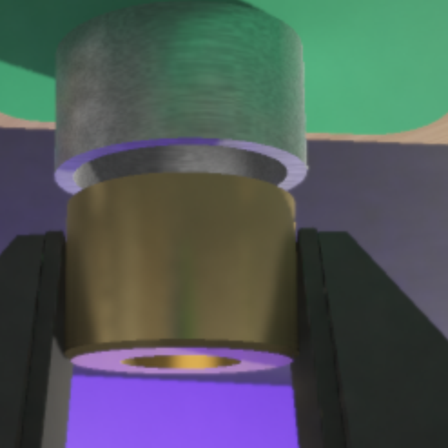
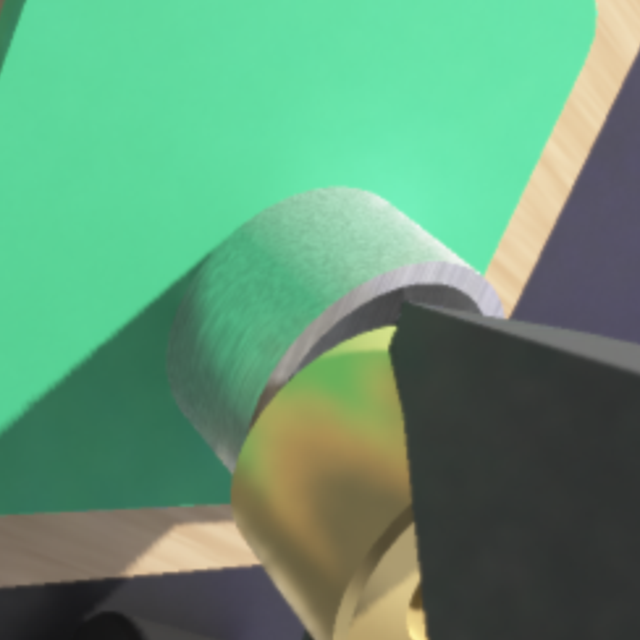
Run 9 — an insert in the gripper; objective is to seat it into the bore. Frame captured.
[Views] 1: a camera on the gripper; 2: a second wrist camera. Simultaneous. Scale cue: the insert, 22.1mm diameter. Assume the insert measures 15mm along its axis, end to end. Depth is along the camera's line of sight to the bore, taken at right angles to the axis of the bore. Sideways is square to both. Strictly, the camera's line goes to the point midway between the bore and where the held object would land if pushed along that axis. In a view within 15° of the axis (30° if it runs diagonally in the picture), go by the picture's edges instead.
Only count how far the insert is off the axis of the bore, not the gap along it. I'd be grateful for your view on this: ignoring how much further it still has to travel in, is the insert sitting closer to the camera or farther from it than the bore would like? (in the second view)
closer

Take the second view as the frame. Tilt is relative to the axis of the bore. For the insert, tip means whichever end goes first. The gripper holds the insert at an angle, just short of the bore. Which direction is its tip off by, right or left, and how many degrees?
Right, 2 degrees

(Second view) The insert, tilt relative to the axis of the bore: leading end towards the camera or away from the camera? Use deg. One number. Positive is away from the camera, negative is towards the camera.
+1

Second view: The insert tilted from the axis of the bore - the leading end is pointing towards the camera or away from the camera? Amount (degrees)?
1 degree away

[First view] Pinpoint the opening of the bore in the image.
(179, 178)

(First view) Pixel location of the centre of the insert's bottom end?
(179, 208)

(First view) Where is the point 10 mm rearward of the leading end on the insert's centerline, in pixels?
(180, 309)

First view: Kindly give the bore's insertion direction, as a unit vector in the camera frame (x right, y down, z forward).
[0.00, -0.99, 0.15]

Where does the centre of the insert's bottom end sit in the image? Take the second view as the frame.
(358, 447)

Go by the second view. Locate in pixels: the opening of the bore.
(383, 400)

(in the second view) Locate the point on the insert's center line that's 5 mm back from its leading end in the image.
(394, 488)

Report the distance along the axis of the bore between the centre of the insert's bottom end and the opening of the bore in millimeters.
4.8 mm

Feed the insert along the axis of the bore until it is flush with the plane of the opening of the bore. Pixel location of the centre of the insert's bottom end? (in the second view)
(324, 412)

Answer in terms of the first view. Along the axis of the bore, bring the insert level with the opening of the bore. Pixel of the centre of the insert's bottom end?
(179, 161)

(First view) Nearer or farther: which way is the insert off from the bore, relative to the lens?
Nearer

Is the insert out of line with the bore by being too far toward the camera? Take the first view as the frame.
Yes
